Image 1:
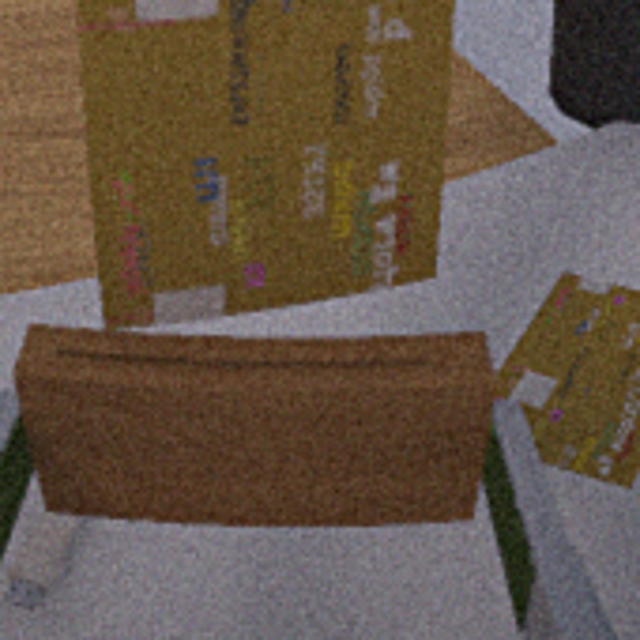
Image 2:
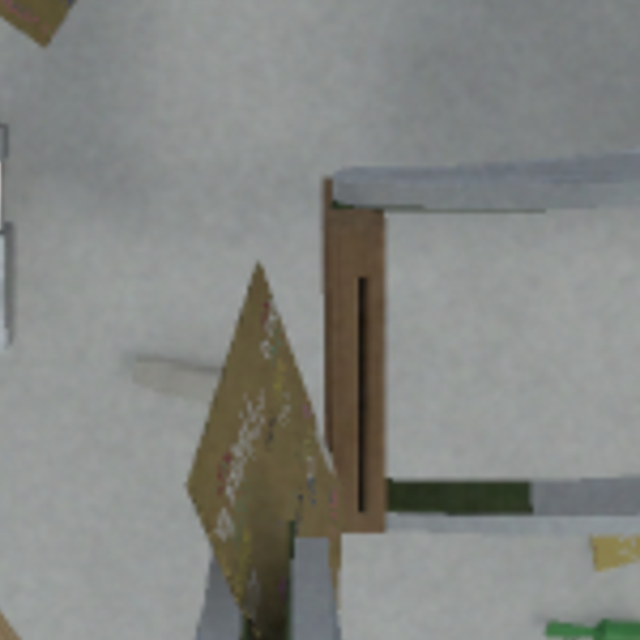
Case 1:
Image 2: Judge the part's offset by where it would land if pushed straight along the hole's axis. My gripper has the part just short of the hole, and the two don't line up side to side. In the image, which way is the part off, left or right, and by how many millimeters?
Left, 11.8 mm
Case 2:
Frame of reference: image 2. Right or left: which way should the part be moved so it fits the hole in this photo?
right
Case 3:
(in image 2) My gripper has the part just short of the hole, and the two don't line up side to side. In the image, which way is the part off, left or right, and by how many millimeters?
Left, 11.8 mm
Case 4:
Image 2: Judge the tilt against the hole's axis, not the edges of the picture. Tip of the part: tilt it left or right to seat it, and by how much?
Left by 2.8°
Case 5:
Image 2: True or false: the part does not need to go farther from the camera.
False
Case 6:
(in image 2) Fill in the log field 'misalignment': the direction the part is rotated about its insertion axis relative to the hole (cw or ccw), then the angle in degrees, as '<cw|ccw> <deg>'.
ccw 16.7
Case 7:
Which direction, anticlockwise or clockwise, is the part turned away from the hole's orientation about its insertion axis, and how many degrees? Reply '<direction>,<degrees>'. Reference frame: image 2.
anticlockwise,16.7
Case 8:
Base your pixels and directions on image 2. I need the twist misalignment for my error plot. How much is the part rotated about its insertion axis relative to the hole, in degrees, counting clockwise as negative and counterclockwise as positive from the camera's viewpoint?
16.7°
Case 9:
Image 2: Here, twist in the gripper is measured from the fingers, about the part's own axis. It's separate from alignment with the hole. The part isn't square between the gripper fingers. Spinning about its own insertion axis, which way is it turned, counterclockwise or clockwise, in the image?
counterclockwise
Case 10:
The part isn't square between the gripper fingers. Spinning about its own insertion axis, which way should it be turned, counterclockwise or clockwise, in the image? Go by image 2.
clockwise
